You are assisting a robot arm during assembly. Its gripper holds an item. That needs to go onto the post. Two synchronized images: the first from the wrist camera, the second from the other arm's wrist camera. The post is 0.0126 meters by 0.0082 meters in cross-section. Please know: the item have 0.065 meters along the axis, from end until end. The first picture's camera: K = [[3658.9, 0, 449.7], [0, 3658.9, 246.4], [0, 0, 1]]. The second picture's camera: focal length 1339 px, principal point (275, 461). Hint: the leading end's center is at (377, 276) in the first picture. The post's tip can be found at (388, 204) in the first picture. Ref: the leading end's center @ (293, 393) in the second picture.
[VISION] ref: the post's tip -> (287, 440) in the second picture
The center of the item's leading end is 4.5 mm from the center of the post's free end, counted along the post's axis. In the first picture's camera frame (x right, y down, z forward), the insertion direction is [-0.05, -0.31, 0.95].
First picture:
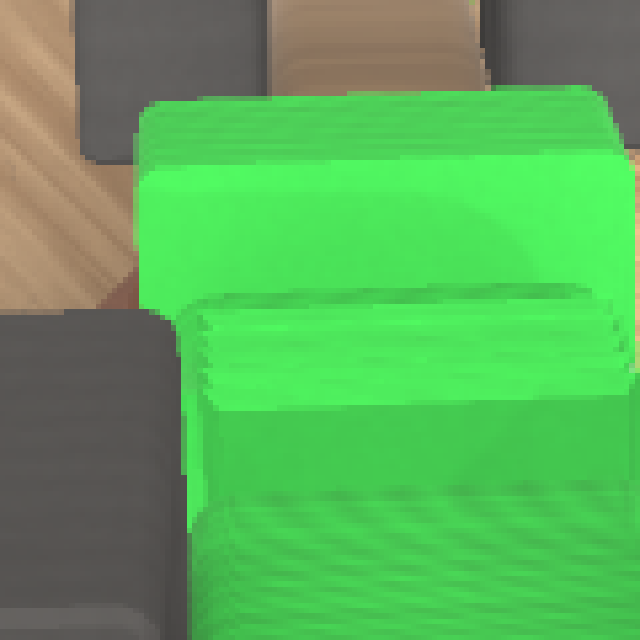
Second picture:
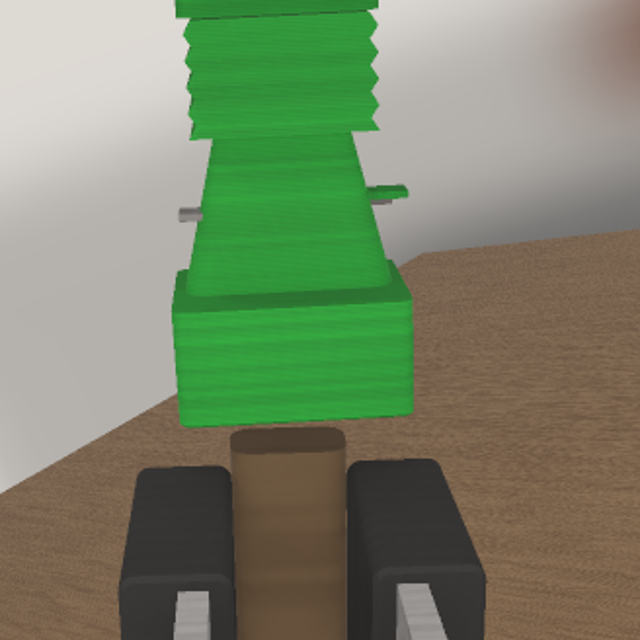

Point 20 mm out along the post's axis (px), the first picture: (402, 327)
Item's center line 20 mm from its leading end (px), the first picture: (399, 409)
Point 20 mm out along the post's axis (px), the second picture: (283, 258)
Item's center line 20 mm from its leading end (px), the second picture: (285, 210)
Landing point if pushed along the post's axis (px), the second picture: (293, 431)
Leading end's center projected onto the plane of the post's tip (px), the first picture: (374, 249)
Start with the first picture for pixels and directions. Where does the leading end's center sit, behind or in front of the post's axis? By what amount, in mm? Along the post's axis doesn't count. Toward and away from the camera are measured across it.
2.4 mm behind
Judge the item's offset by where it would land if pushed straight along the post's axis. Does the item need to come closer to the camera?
Yes.
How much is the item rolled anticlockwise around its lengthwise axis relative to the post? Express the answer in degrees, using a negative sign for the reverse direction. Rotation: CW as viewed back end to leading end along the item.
0.0
